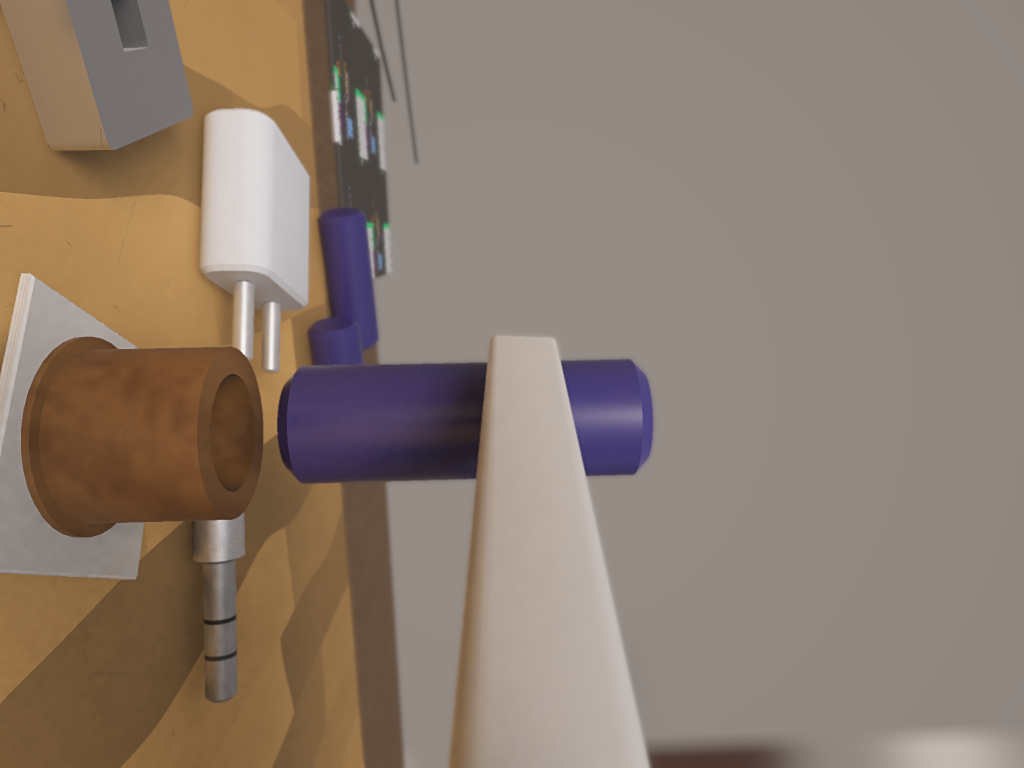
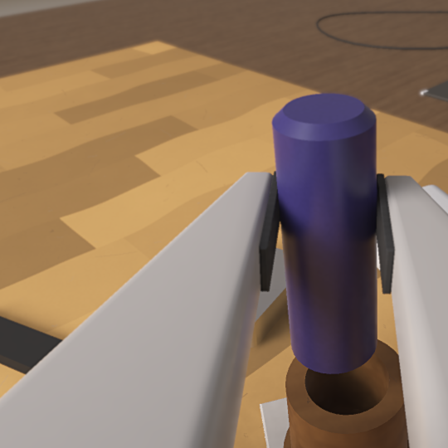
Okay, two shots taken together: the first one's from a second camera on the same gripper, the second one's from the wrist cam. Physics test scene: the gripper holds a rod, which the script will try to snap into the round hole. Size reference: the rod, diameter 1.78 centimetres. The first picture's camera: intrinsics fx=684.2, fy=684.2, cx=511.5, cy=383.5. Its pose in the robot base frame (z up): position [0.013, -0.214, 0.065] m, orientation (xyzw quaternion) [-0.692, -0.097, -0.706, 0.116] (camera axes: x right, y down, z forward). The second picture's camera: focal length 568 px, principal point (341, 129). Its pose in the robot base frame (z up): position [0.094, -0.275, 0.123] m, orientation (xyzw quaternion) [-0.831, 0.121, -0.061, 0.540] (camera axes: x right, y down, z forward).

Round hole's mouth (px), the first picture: (234, 432)
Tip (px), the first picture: (291, 425)
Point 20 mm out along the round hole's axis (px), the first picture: (364, 429)
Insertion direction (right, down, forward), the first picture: [-1.00, 0.02, -0.02]
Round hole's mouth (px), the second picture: (347, 378)
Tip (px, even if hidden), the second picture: (334, 346)
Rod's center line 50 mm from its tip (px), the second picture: (324, 126)
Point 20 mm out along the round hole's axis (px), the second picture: (344, 305)
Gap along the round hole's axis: 9 mm
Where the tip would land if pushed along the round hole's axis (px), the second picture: (336, 379)
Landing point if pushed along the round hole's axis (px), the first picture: (228, 426)
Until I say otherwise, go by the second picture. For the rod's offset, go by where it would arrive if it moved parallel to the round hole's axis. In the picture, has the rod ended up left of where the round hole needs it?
Yes
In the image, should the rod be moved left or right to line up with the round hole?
Right
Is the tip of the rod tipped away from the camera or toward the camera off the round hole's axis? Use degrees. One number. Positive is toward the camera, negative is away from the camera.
0
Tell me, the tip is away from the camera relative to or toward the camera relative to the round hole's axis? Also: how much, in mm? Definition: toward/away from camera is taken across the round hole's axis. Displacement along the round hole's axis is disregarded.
0 mm
